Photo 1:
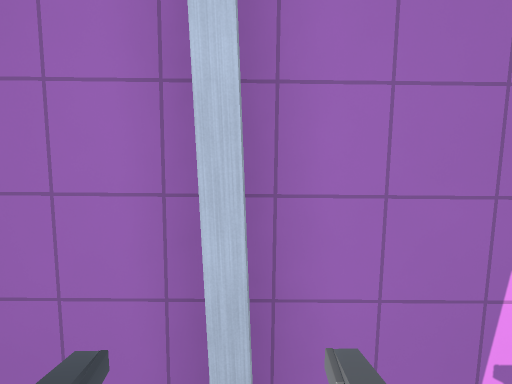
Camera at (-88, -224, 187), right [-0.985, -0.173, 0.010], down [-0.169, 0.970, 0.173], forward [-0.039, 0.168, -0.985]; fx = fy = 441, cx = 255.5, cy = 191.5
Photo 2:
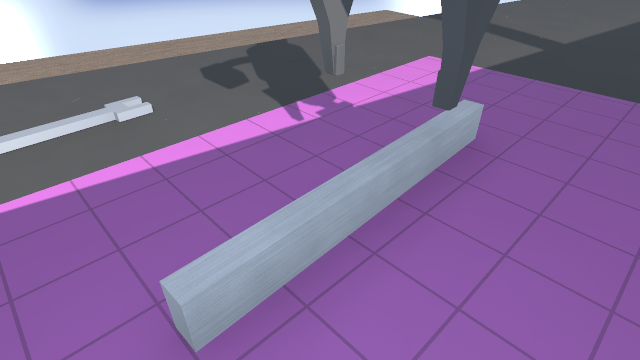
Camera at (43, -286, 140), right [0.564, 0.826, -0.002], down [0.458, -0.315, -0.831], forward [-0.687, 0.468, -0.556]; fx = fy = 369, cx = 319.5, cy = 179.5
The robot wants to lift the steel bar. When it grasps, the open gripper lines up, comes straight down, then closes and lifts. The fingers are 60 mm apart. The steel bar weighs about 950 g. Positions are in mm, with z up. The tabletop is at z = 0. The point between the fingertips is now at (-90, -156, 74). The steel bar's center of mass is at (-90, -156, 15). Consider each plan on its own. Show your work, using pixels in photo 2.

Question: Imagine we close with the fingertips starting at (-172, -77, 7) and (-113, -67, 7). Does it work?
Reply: Open fingertips: (380, 117) and (442, 141)
Their height above the table: 7 mm
Way in: a finger hits the steel bar at (449, 114).
Answer: No

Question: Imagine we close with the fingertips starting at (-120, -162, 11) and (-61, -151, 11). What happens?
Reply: Open fingertips: (337, 170) and (416, 210)
Their height above the table: 11 mm
Way in: clear.
The fingers overlap it by 18 mm from their tips.
Width at the pads: 16 mm
Once gripped, the pads press on it head-on.
Weight: about 950 g
Center of mass: (374, 184), 1 mm horizontally from the middle of where it's gripped
The pads can hold that.
Answer: It's held firmly, and lifts cleanly.
